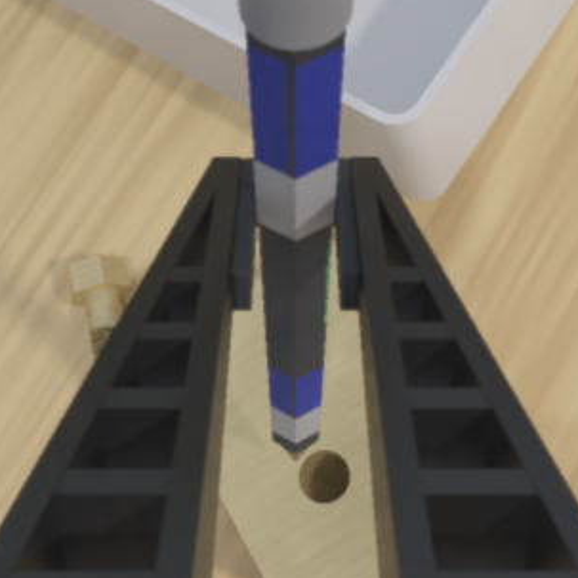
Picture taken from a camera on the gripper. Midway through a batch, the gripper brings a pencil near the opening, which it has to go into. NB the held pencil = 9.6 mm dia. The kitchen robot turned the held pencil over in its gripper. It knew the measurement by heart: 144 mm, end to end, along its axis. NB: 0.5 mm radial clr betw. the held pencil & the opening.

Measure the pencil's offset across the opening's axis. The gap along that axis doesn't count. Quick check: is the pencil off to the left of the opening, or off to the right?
It's off to the left.

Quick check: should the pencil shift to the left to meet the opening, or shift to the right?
It should shift to the right.

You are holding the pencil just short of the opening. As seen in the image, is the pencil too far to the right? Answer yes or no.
No

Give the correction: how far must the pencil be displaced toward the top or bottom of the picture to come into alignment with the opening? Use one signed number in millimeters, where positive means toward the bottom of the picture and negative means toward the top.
+2 mm

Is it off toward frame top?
Yes

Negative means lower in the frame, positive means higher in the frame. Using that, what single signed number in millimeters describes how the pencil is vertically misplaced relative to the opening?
+2 mm

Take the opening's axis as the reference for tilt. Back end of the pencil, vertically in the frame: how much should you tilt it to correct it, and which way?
8°, down

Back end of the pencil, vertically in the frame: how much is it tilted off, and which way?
8°, up

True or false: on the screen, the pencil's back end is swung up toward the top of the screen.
True

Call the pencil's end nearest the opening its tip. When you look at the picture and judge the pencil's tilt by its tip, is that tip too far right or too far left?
The tip is too far left.

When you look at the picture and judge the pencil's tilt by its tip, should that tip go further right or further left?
The tip should go further right.
